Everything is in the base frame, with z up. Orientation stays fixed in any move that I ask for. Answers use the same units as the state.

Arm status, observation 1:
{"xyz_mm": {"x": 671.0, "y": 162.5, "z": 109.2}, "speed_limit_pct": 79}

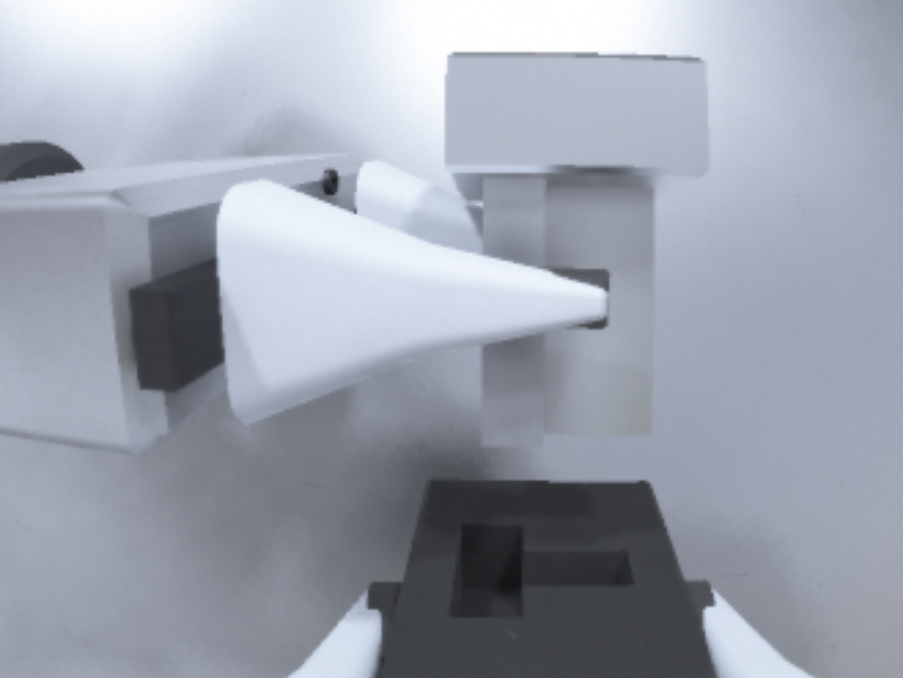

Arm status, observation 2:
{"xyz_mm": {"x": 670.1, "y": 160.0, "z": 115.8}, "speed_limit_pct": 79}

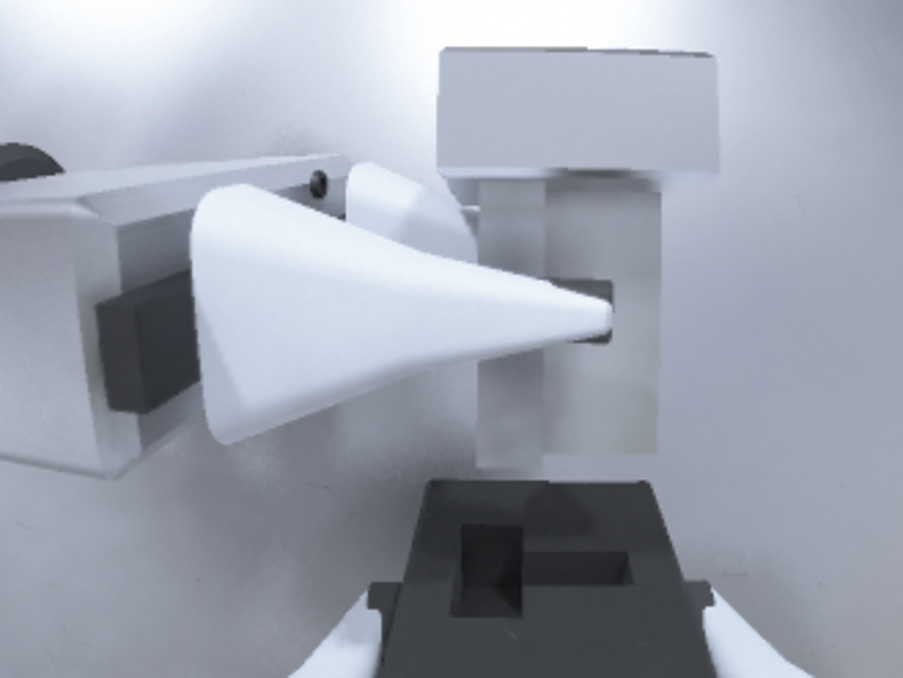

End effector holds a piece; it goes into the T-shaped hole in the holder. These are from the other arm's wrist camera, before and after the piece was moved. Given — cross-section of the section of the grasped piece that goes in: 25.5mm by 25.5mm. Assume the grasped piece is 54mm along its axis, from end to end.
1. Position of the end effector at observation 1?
{"x": 671.0, "y": 162.5, "z": 109.2}
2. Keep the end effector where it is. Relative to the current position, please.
{"x": 0.0, "y": 0.0, "z": 0.0}
